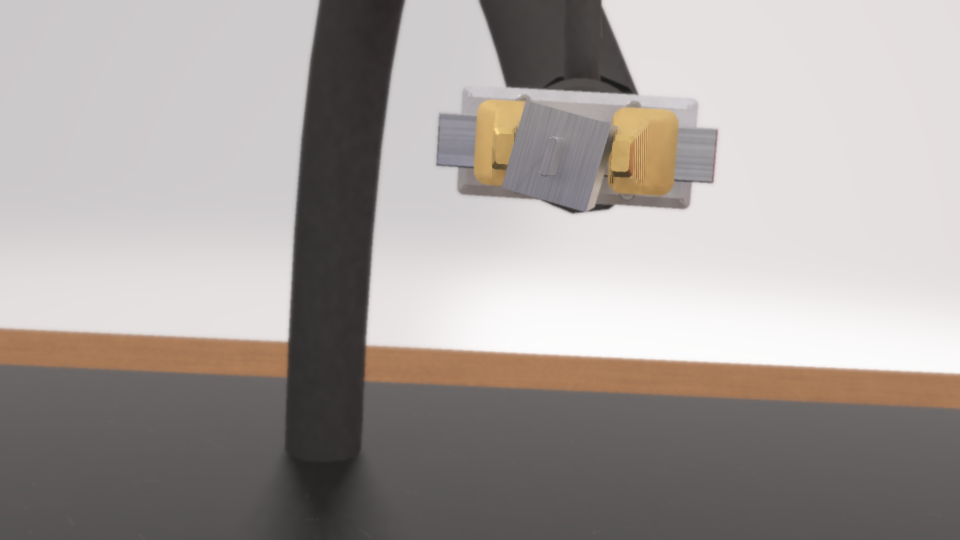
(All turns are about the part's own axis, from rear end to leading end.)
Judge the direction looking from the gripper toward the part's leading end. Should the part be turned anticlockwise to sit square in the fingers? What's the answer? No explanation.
No
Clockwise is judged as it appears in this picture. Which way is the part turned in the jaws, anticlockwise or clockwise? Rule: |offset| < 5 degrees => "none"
Clockwise
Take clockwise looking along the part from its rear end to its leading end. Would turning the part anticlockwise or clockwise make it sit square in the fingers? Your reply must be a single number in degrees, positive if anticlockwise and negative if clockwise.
-12.2
